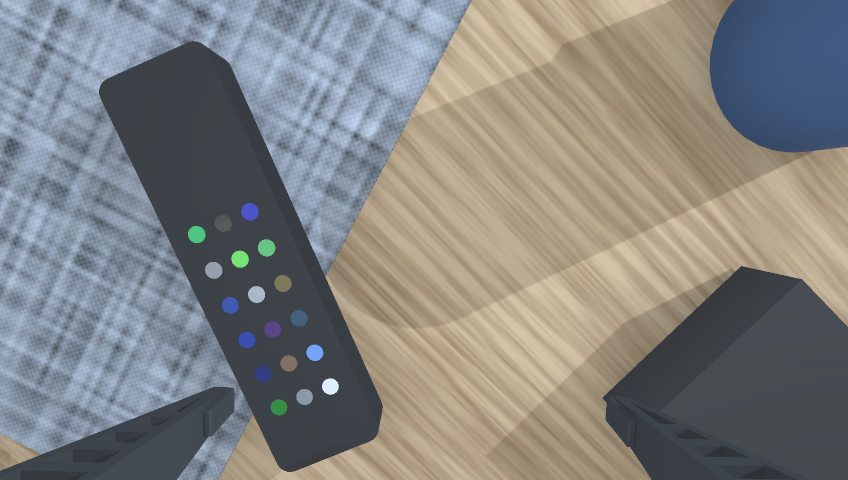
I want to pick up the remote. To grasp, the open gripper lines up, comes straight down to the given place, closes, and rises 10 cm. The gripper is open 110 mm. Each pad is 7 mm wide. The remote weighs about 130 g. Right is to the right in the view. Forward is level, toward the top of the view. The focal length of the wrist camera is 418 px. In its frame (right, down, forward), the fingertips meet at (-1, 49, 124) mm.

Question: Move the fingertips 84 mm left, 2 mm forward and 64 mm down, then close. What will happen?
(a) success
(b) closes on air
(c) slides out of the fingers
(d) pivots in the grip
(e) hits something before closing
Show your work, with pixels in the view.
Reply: Open fingertips: (111, 325) and (356, 331)
Their height above the table: 6 mm
Way in: clear.
The fingers overlap it by 13 mm from their tips.
Width at the pads: 49 mm
Once gripped, the pads press on it about 15° from head-on.
Weight: about 130 g
Center of mass: (253, 264), 32 mm horizontally from the middle of where it's gripped
The pads can hold that.
Answer: a
